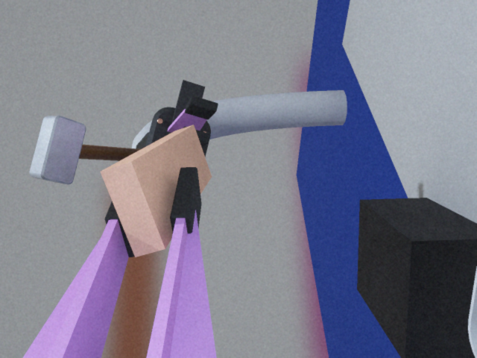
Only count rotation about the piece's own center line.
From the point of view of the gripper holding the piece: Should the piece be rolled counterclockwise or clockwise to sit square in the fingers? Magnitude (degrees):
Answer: 16.4° clockwise
